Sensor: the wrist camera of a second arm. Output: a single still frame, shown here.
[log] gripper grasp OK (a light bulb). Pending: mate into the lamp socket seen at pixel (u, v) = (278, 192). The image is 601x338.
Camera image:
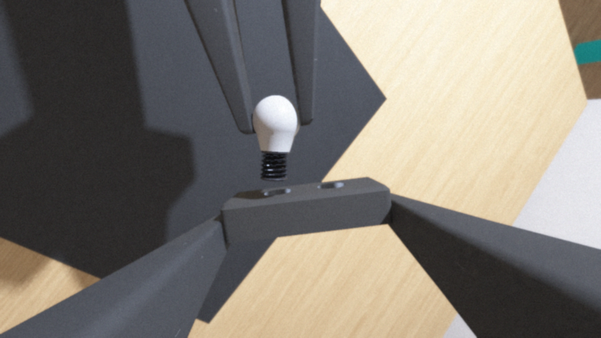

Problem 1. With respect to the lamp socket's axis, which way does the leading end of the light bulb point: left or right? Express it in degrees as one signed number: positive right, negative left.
-10

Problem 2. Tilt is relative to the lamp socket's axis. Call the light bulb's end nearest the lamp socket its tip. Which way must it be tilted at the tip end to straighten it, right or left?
right

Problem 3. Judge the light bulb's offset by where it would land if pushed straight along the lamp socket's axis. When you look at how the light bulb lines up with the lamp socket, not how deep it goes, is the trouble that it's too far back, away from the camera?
No

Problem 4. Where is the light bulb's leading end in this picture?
(273, 179)

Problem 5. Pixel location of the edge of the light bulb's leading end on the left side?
(260, 178)

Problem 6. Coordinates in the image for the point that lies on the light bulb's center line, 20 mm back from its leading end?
(276, 131)

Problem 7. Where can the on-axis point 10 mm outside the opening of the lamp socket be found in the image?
(275, 171)

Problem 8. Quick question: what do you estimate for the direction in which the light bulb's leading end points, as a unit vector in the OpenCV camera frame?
[-0.06, 0.99, 0.10]

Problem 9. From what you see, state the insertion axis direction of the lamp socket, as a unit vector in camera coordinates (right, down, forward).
[0.12, 0.99, 0.11]

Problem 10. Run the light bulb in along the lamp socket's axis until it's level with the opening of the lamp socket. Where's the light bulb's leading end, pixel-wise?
(276, 196)

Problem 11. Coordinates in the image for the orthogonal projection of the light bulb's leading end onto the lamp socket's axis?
(275, 176)
